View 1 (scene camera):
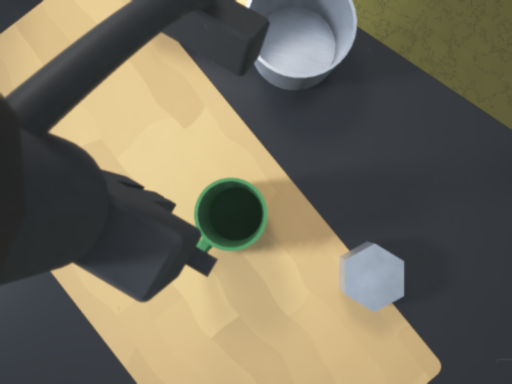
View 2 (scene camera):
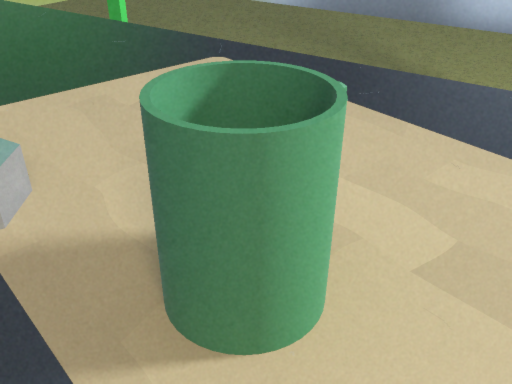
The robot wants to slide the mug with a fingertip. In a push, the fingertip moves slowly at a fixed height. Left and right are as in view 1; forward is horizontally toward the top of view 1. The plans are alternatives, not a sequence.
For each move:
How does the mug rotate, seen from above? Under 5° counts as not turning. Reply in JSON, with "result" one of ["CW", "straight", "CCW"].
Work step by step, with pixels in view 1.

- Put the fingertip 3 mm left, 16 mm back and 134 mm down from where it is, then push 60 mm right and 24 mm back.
Center of mass: (230, 218)
Path: (186, 222) to (236, 242)
Looking along the push, its line passes 25 mm right of the center of mass.
Pushing on the right turns it counterclockwise.
Answer: {"result": "CCW"}

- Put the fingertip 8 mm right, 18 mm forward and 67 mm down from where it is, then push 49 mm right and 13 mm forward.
Center of mass: (230, 218)
Path: (184, 191) to (232, 178)
Looking along the push, its line passes 38 mm left of the center of mass.
Pushing on the left turns it clockwise.
Answer: {"result": "CW"}

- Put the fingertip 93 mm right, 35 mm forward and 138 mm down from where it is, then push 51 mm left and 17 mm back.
Center of mass: (230, 218)
Path: (267, 180) to (224, 194)
Looking along the push, its line passes 29 mm right of the center of mass.
Pushing on the right turns it counterclockwise.
Answer: {"result": "CCW"}

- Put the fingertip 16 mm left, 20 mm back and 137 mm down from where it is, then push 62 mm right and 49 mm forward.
Center of mass: (230, 218)
Path: (175, 226) to (227, 184)
Looking along the push, its line passes 34 mm left of the center of mass.
Pushing on the left turns it clockwise.
Answer: {"result": "CW"}

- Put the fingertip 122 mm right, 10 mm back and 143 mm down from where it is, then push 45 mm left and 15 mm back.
Center of mass: (230, 218)
Path: (290, 217) to (253, 229)
Looking along the push, its line passes 22 mm left of the center of mass.
Pushing on the left turns it clockwise.
Answer: {"result": "CW"}
